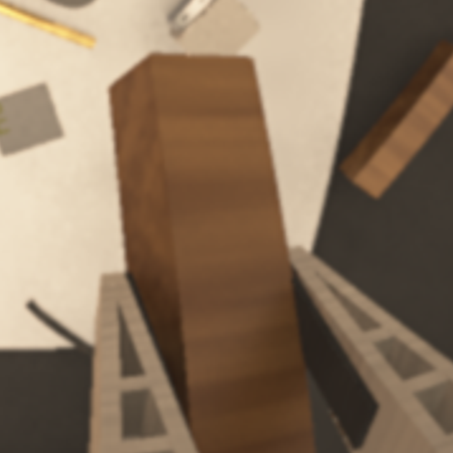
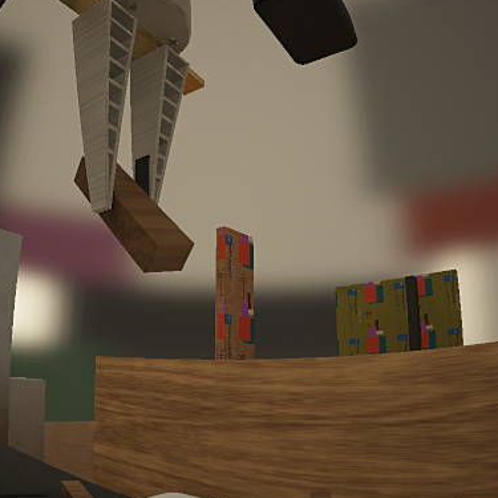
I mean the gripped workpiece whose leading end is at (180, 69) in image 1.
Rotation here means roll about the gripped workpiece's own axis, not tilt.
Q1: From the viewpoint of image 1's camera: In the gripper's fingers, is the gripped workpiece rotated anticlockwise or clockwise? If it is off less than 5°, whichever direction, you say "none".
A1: clockwise
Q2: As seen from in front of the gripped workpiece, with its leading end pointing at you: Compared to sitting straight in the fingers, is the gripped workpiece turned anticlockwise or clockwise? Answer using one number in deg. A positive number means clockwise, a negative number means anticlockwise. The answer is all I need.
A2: -17
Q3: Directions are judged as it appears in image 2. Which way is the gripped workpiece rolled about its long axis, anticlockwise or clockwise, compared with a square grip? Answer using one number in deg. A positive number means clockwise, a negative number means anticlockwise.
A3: -17
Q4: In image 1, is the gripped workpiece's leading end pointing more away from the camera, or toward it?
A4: away
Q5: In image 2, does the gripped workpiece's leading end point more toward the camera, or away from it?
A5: toward
